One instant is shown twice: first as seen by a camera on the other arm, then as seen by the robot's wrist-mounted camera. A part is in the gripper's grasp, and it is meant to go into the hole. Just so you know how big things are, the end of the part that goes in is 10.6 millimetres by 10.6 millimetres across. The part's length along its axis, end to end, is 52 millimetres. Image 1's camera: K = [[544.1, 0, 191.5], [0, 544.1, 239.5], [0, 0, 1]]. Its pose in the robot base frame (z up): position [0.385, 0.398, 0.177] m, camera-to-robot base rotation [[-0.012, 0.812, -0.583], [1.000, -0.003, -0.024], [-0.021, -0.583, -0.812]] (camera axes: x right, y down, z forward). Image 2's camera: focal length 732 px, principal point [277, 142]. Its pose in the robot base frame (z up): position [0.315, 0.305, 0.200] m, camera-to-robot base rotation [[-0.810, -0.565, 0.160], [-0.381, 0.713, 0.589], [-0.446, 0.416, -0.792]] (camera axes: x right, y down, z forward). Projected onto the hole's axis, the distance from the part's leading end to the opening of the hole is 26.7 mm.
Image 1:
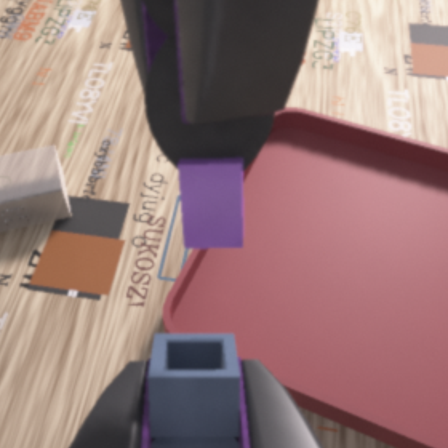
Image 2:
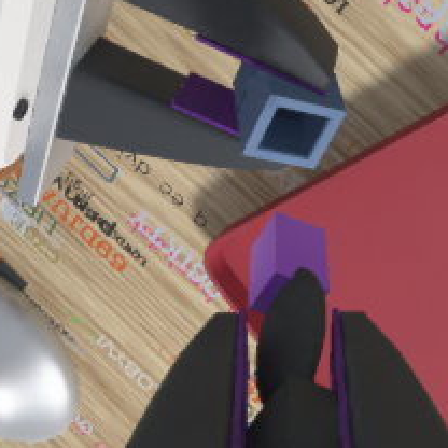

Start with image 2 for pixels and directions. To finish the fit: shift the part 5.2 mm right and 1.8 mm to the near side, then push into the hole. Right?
No. Tilt the part's rear end 6 degrees right and 7 degrees to the far side, pivoting on its tip. Turn it 6 degrees counterclockwise, as seen from its rear end. Then make that move, and push it straight in.
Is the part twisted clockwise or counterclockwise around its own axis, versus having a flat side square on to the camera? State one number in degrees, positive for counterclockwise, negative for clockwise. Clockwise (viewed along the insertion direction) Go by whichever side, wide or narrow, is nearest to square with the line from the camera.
-28
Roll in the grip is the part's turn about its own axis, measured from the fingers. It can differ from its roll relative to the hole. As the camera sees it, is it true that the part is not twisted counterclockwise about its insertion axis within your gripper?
Yes
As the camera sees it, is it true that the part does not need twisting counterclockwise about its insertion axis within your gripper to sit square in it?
No
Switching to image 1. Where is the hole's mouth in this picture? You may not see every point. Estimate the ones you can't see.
[194, 353]
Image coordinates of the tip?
[215, 235]
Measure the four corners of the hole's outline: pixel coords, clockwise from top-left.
[166, 339], [221, 339], [224, 368], [163, 369]
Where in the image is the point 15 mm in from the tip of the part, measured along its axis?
[211, 158]
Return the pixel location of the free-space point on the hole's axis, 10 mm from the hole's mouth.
[193, 309]
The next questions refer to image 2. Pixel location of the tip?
[287, 237]
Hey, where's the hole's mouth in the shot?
[293, 133]
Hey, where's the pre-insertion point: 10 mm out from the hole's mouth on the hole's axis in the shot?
[300, 165]
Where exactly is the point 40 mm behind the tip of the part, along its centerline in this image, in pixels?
[290, 425]
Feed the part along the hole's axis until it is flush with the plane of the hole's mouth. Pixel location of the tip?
[271, 144]
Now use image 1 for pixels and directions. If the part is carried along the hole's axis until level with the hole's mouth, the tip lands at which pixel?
[214, 362]
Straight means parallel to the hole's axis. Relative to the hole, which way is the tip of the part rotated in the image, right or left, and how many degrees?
Right, 3 degrees
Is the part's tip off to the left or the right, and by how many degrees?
The right, 3°
